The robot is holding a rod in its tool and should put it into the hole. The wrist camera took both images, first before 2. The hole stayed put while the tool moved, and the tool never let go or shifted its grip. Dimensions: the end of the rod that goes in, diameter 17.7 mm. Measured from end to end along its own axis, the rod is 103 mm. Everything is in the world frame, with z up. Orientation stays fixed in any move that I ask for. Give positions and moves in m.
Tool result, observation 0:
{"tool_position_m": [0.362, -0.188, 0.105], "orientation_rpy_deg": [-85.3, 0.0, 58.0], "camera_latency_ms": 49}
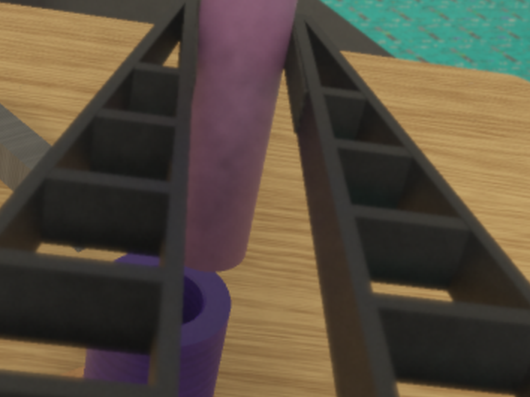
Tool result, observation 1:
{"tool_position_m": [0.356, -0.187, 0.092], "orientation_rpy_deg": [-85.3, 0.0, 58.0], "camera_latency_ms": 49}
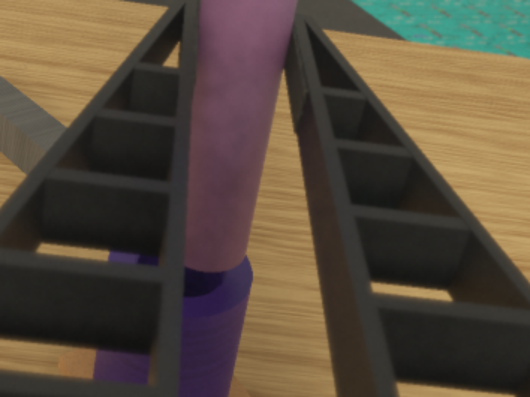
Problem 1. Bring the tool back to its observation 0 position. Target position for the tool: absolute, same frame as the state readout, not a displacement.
[0.362, -0.188, 0.105]
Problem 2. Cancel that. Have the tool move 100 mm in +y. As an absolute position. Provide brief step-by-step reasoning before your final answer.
Now at [0.356, -0.187, 0.092]
Move by [0.000, 0.100, 0.000]
x: 0.356 + 0.000 = 0.356
y: -0.187 + 0.100 = -0.087
z: 0.092 + 0.000 = 0.092
Final answer: [0.356, -0.087, 0.092]
